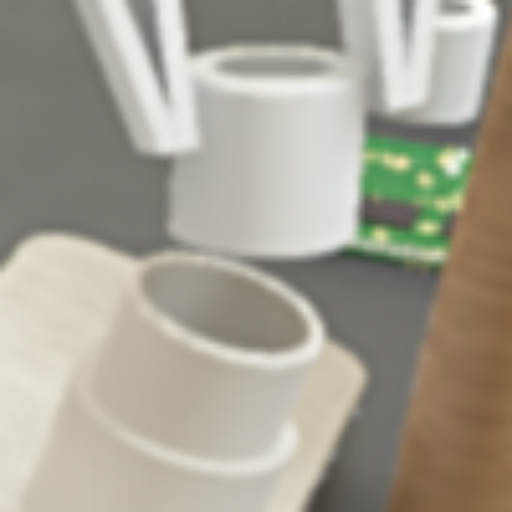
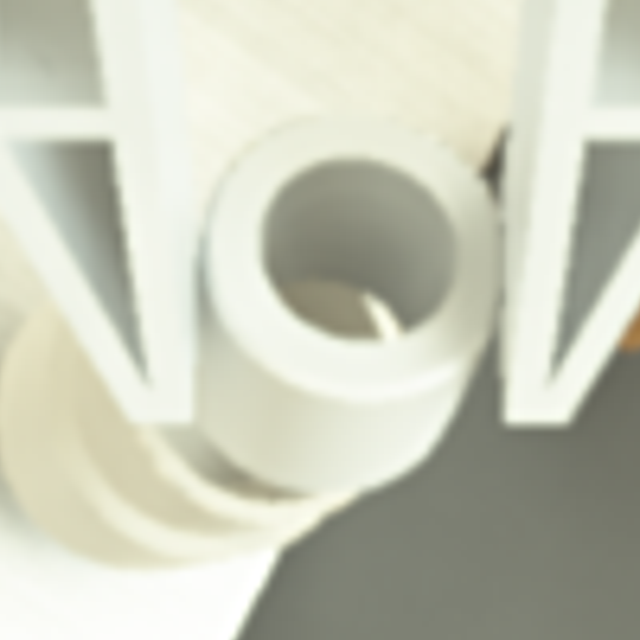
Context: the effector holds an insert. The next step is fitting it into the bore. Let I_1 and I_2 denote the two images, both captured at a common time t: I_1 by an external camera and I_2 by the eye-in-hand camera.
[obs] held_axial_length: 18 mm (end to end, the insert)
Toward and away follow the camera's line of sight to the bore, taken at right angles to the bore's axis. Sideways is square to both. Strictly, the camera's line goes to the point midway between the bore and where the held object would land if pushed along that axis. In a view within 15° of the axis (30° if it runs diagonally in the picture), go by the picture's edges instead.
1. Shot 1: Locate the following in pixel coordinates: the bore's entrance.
(226, 305)
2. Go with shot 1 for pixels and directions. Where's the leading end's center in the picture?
(261, 230)
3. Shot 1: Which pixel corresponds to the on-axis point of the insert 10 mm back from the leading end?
(267, 142)
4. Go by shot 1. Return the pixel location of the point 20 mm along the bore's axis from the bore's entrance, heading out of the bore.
(292, 150)
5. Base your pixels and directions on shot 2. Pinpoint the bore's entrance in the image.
(269, 371)
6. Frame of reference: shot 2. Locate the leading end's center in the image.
(319, 362)
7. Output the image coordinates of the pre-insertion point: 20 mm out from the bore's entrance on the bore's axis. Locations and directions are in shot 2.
(374, 327)
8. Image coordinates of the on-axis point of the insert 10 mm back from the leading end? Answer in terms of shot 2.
(339, 303)
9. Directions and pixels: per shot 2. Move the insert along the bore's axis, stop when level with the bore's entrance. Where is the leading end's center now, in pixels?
(268, 382)
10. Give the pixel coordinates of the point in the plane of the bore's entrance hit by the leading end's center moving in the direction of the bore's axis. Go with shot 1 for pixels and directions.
(227, 309)
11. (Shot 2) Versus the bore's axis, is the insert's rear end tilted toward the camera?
Yes
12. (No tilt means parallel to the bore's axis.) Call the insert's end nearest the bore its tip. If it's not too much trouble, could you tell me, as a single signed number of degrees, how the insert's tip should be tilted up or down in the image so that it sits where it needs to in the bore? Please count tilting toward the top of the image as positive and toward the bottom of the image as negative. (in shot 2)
+18°
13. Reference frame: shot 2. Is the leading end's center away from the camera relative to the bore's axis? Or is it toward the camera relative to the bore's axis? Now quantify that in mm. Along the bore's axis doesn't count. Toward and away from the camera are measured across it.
0.4 mm toward
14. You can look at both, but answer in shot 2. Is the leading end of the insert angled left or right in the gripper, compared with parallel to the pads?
Left
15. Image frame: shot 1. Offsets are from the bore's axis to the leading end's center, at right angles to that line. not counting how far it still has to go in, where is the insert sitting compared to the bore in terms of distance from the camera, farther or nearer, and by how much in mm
nearer, 0.8 mm
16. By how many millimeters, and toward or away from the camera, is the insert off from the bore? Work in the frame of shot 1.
0.8 mm toward the camera.
